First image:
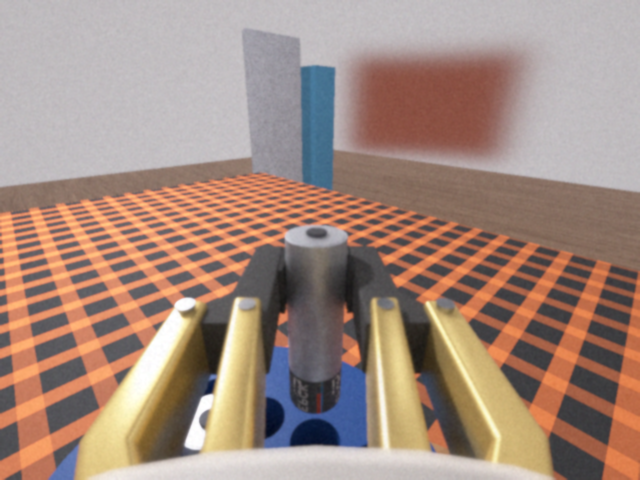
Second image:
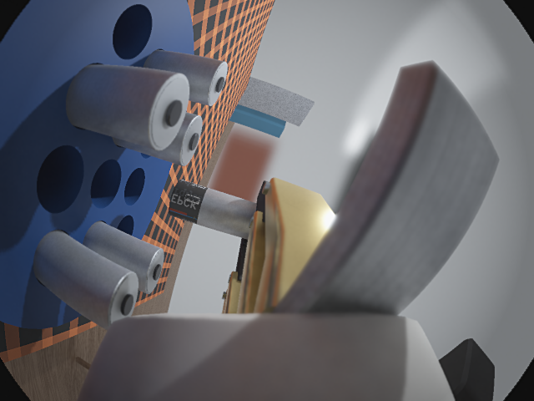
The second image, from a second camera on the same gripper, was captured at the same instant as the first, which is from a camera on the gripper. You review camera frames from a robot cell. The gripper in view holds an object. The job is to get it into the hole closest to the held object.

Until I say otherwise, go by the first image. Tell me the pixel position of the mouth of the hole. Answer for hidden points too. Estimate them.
[315, 441]
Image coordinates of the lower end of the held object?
[315, 392]
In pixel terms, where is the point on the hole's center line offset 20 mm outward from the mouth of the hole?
[315, 409]
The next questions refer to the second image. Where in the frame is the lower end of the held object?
[175, 197]
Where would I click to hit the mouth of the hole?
[135, 186]
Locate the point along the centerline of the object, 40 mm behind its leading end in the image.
[243, 218]
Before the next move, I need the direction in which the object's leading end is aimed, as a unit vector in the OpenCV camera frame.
[-0.93, -0.30, -0.21]
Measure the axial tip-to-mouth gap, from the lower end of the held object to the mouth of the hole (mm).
25 mm
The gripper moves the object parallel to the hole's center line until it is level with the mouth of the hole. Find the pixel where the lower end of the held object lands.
[139, 184]
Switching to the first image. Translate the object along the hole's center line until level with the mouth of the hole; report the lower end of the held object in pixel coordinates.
[315, 432]
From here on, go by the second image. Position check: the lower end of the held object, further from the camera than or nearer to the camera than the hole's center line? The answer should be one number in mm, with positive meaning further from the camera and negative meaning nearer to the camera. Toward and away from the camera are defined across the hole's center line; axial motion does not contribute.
4
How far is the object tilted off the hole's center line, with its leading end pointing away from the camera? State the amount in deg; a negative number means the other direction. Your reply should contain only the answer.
-2
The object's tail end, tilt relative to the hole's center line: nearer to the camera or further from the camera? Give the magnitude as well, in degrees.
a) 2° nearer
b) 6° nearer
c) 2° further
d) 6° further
c
